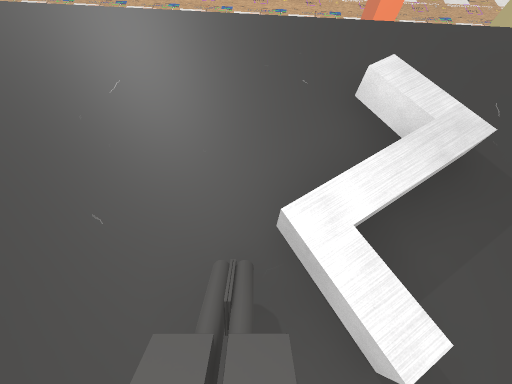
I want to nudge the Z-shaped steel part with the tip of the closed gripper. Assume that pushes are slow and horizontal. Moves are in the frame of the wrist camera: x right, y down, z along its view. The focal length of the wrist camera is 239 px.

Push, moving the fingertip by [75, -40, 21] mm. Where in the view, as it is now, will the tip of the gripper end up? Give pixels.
[362, 193]

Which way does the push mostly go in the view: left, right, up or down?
right

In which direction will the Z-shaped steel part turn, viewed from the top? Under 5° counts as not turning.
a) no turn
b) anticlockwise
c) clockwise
a
